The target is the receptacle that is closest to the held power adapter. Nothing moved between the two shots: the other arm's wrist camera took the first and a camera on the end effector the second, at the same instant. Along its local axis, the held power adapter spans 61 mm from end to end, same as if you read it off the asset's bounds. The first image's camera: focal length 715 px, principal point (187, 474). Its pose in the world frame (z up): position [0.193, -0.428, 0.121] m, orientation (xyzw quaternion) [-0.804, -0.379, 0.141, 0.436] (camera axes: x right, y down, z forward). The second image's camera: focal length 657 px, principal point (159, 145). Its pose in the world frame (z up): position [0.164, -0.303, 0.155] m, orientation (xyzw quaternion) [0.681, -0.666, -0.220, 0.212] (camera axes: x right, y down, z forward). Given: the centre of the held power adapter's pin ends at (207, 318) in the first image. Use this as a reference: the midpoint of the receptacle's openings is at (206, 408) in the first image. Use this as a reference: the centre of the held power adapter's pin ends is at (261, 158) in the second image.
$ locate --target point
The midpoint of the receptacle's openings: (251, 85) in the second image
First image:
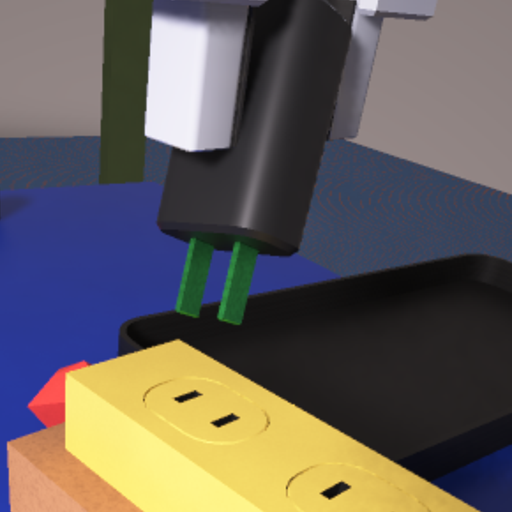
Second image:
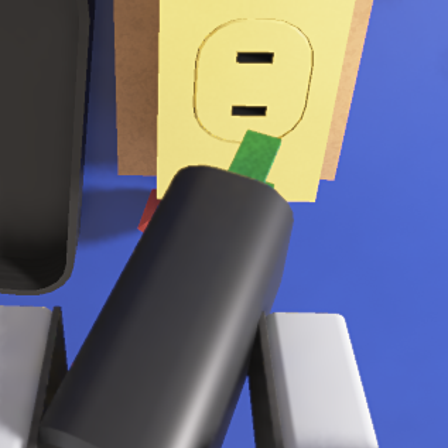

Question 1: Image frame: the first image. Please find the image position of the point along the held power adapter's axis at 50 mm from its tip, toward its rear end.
(262, 77)
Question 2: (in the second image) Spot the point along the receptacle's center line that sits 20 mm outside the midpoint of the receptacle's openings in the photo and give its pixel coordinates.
(262, 140)
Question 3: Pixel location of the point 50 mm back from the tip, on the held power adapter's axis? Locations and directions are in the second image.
(148, 415)
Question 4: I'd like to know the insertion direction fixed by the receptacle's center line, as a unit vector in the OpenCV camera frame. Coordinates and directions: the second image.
[0.02, -0.58, 0.81]
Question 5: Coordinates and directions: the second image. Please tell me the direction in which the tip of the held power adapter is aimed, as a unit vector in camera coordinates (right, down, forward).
[0.40, -0.69, 0.59]
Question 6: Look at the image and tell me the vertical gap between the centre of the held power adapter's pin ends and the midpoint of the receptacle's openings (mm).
21.1 mm
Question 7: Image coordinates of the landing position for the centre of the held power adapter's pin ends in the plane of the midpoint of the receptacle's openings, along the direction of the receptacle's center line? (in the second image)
(250, 98)
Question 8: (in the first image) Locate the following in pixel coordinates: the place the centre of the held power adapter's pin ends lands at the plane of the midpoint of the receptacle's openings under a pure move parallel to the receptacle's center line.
(196, 402)
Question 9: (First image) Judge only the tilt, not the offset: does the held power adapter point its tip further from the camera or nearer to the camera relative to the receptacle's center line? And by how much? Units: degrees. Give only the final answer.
Nearer, 26°
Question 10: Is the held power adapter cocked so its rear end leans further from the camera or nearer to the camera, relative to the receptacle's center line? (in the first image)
Further
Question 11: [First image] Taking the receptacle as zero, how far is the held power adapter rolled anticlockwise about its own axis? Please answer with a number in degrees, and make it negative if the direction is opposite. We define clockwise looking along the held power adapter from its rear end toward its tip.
0
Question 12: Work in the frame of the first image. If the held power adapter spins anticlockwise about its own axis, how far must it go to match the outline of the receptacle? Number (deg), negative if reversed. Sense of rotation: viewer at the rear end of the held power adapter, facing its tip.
0
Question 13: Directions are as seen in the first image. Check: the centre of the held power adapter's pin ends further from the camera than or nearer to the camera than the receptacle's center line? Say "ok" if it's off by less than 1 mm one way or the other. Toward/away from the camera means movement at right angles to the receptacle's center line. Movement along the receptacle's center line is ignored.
Further
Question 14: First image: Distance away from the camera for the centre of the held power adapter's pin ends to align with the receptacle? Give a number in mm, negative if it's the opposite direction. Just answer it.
-2.1
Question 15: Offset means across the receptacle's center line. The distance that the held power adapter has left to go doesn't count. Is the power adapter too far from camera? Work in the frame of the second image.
Yes
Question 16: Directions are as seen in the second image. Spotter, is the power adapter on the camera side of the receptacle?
No
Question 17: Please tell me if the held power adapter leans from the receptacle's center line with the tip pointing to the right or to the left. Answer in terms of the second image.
Right
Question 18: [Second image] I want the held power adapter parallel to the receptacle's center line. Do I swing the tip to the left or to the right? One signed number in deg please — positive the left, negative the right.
26
